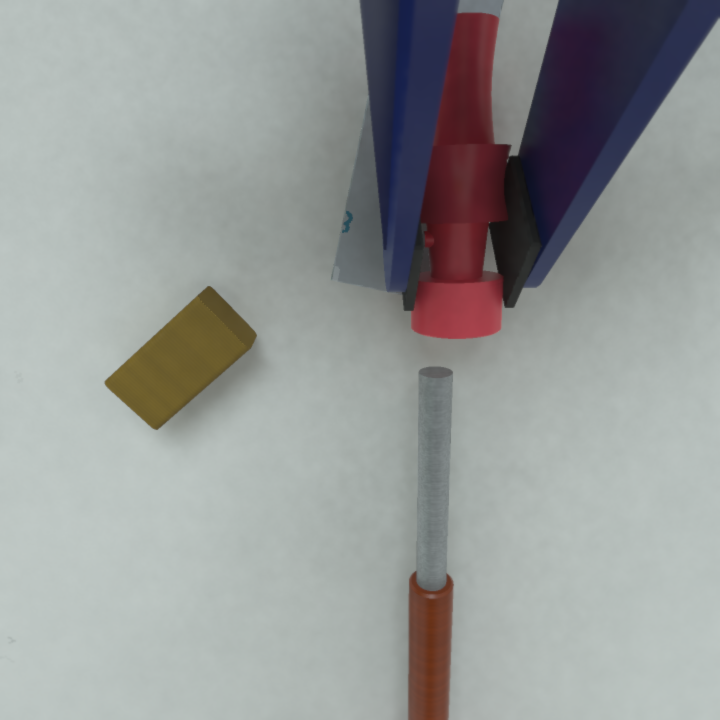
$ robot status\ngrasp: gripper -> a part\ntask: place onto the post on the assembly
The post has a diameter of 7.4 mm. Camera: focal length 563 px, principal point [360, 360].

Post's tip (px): [435, 372]
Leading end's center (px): [455, 327]
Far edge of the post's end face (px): [436, 366]
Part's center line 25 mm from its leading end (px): [457, 204]
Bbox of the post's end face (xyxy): [418, 366, 452, 378]
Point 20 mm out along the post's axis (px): [437, 280]
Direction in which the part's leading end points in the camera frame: [0.03, 0.96, 0.29]
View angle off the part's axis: 76.2 degrees
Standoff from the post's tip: 9.7 mm
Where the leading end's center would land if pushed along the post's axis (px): [454, 371]
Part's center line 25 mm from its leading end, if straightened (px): [459, 205]

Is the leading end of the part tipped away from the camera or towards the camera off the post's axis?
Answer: Towards

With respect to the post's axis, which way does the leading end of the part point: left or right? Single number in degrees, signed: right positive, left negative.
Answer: 0.9
